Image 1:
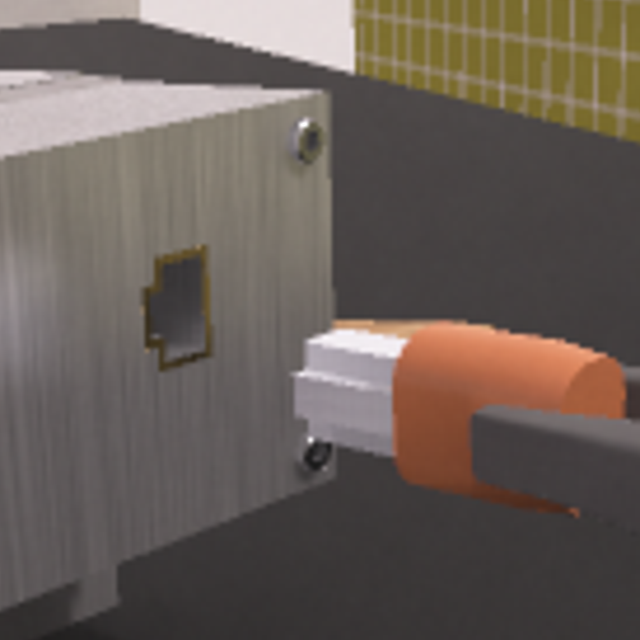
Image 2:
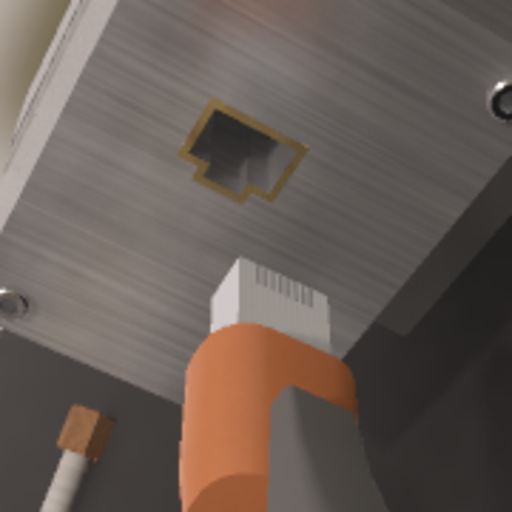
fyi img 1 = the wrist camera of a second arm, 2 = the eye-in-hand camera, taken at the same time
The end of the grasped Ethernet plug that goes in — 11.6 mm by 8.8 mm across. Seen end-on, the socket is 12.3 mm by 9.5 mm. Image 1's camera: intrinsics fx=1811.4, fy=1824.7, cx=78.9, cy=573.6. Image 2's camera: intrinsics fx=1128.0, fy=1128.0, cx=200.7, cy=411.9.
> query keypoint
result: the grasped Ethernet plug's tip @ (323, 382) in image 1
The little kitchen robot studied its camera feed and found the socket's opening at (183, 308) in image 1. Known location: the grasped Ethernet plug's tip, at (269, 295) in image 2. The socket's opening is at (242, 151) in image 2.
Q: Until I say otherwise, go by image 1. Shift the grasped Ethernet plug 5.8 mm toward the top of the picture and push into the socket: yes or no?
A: Yes. It's already straight, so go ahead.
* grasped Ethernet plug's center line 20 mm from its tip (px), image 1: (462, 410)
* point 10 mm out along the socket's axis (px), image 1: (240, 318)
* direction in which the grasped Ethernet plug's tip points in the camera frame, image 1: [-0.67, -0.22, 0.71]
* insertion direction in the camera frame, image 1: [-0.67, -0.22, 0.71]
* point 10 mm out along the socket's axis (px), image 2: (241, 192)
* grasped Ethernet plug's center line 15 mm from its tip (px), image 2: (270, 378)
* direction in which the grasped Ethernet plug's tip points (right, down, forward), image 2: [0.04, -0.67, 0.74]
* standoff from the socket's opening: 25.3 mm
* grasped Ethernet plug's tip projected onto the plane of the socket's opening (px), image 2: (268, 183)
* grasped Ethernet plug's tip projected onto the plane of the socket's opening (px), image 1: (172, 352)

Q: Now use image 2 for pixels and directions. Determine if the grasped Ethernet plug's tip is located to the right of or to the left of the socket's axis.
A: right

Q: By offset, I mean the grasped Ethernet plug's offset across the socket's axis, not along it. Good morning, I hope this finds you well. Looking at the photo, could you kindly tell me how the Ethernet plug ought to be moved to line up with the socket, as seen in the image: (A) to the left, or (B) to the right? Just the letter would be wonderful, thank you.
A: A
